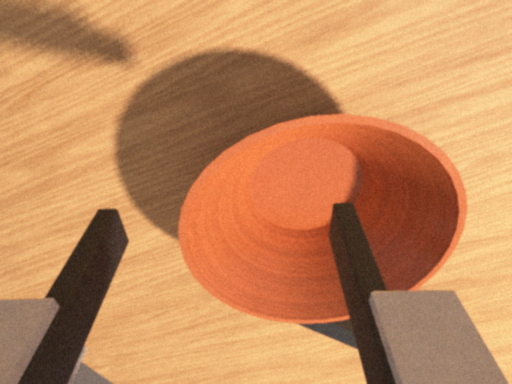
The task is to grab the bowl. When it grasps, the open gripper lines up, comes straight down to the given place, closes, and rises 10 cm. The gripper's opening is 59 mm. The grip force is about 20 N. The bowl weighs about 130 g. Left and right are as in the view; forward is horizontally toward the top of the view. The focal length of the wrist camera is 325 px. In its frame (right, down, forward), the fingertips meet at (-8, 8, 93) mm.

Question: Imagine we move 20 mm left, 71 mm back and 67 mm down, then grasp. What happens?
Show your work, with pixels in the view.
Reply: Open fingertips: (156, 236) and (256, 234)
Their height above the table: 34 mm
Way in: clear.
The fingers overlap it by 20 mm from their tips.
Width at the pads: 16 mm
Once gripped, the pads press on it about 30° from head-on.
Weight: about 130 g
Center of mass: (310, 207), 63 mm horizontally from the middle of where it's gripped
That's more twist than the pads can resist.
Answer: It swings in the fingers, since they grip too far from its center of mass.
